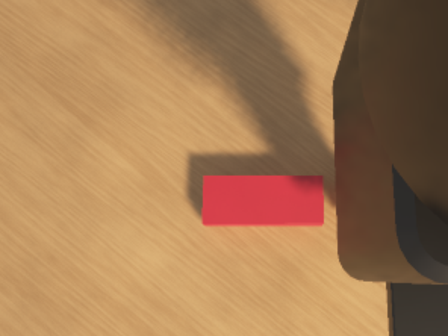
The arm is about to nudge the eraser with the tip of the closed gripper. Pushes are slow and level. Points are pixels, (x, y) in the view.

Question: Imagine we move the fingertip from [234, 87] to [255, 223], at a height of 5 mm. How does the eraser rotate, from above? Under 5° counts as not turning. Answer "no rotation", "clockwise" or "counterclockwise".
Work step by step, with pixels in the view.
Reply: In the view, it goes mostly down.
The center of mass is at [263, 201].
The push's line passes left of the center of mass.
Pushing down, left of the center of mass, turns it counterclockwise.
Answer: counterclockwise
